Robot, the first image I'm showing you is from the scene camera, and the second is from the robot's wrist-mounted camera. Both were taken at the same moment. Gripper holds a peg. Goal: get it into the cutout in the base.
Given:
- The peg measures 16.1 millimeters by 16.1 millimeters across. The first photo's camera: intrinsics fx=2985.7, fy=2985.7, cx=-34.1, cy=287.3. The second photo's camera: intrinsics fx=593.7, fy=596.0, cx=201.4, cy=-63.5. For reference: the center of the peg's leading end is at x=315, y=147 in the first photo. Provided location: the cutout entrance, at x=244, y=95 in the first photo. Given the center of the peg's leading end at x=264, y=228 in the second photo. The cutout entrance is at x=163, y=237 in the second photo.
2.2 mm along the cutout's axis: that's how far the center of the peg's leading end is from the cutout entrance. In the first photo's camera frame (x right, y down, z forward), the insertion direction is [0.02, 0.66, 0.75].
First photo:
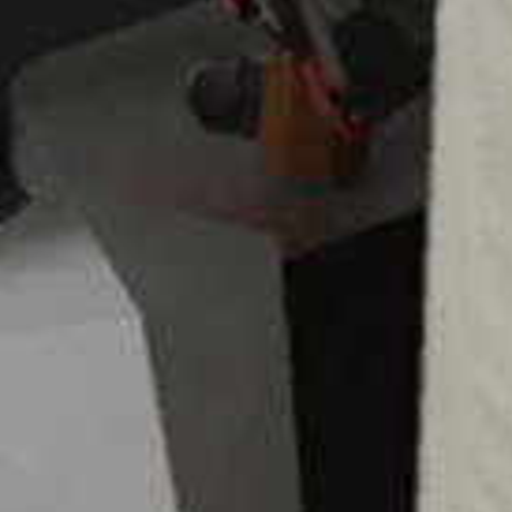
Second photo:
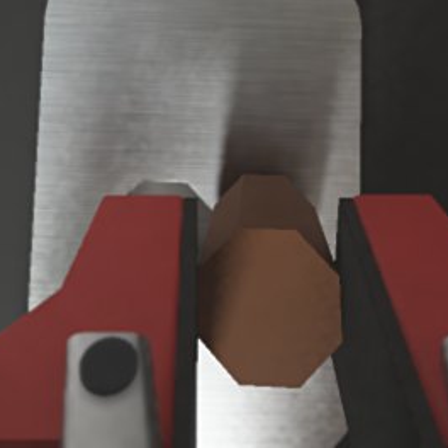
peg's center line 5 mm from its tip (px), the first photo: x=319, y=120
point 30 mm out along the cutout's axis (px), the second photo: x=149, y=348
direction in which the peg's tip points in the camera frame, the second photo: [0.09, 0.18, 0.98]
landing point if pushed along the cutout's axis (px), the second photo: x=263, y=223
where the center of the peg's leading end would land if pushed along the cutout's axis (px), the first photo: x=314, y=157
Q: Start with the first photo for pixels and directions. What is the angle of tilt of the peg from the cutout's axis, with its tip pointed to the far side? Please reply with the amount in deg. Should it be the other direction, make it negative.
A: -8
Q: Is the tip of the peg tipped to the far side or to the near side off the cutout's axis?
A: near side
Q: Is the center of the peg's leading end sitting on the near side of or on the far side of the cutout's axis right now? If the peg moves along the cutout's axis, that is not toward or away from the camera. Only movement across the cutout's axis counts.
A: near side
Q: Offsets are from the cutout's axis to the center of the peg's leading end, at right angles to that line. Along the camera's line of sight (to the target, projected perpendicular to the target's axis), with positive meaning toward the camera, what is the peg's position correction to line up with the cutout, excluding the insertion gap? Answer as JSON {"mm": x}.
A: {"mm": -12}
